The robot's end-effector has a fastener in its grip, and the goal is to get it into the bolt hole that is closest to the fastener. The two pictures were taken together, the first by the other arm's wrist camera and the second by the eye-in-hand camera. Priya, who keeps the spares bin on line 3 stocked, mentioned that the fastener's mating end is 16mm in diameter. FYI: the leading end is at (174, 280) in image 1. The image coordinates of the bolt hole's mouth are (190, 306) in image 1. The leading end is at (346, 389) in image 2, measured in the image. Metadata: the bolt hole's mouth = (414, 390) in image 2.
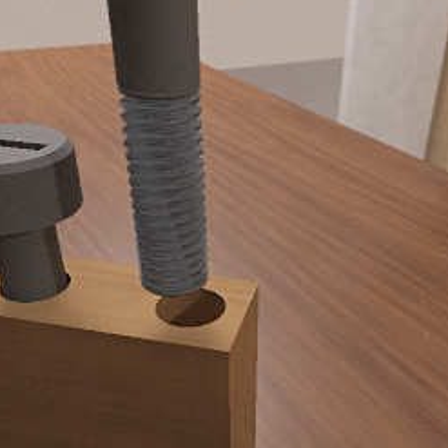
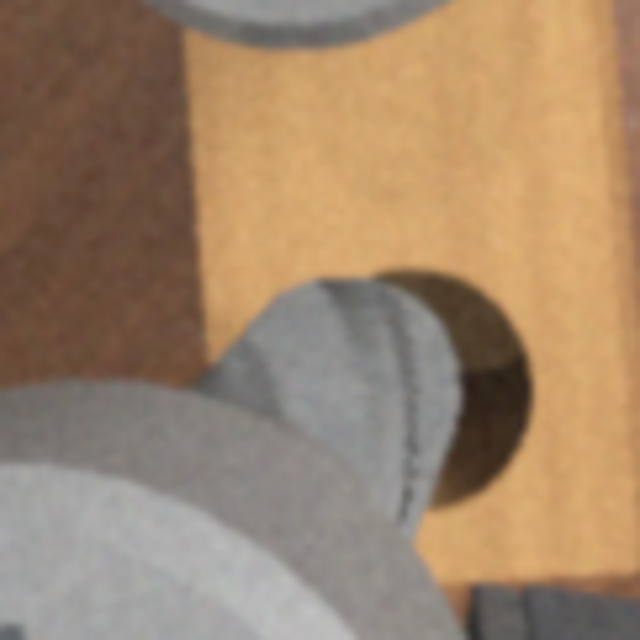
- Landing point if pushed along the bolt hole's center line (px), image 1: (177, 313)

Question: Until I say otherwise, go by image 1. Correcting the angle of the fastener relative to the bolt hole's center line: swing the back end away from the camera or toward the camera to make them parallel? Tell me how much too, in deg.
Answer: 0°
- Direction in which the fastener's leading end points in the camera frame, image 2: [0.08, 0.05, 1.00]
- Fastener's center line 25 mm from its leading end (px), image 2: (290, 480)
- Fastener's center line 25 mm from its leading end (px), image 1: (166, 176)
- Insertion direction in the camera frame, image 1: [-0.03, 0.81, 0.58]
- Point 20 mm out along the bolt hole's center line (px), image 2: (381, 455)
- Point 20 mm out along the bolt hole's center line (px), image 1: (186, 233)
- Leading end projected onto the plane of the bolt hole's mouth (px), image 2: (363, 362)

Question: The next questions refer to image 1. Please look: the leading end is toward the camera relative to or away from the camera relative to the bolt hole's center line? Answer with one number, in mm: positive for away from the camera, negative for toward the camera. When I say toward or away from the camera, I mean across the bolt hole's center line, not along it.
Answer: -2.4
